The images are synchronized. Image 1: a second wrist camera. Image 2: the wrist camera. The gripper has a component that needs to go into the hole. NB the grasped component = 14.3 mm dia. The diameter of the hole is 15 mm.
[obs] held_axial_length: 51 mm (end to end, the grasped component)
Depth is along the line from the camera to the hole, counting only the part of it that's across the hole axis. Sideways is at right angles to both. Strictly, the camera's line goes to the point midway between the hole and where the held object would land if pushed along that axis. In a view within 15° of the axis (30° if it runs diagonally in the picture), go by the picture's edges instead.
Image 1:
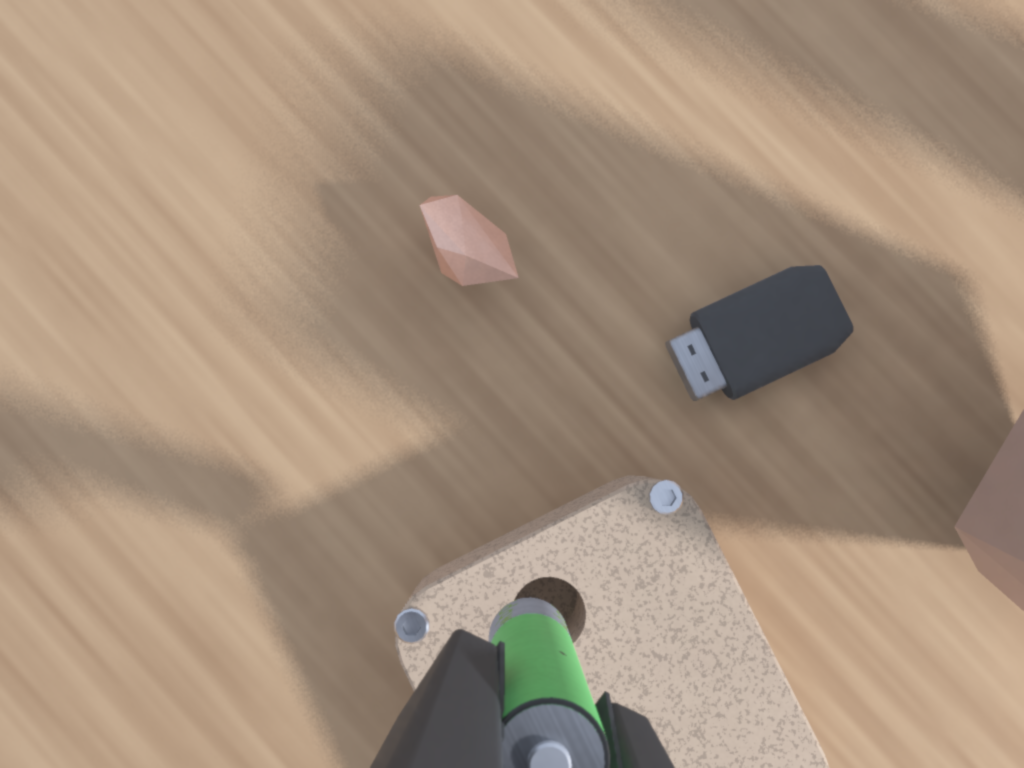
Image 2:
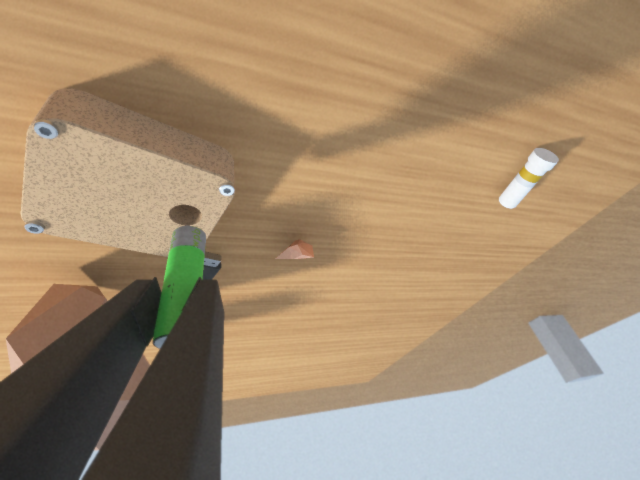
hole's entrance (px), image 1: (548, 614)
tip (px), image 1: (528, 637)
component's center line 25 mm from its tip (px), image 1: (536, 685)
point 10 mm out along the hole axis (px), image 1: (551, 626)
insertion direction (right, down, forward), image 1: [-0.02, 0.08, 1.00]
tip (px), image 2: (189, 235)
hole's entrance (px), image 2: (185, 215)
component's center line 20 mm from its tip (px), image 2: (184, 272)
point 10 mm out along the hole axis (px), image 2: (184, 231)
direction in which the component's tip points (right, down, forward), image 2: [-0.16, -0.75, 0.64]
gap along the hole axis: 15.5 mm
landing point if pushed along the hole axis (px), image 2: (191, 210)
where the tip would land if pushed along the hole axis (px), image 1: (525, 618)
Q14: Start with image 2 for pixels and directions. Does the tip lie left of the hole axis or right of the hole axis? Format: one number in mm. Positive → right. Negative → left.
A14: +2.5
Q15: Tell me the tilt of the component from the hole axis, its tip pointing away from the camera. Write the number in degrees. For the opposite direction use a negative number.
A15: +1
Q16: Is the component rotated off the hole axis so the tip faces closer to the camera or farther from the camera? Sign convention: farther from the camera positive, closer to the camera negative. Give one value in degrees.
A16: +1
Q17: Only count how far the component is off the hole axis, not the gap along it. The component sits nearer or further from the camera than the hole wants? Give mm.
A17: Nearer, 3.8 mm.
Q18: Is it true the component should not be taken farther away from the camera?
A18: No
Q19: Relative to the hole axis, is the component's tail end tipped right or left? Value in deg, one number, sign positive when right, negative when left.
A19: -2
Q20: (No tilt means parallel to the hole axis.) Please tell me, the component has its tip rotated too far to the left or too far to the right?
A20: Too far to the right.
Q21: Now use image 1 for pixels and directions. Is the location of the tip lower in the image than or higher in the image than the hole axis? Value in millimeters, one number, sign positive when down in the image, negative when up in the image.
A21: +0.6
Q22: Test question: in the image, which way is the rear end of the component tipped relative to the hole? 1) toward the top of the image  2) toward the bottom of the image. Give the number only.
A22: 2
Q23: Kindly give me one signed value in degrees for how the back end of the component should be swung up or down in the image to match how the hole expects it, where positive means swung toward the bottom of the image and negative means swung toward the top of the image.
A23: -2°
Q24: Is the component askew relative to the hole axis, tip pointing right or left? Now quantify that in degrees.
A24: 1 degree left
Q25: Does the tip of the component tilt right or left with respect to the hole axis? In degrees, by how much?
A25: 1 degree left
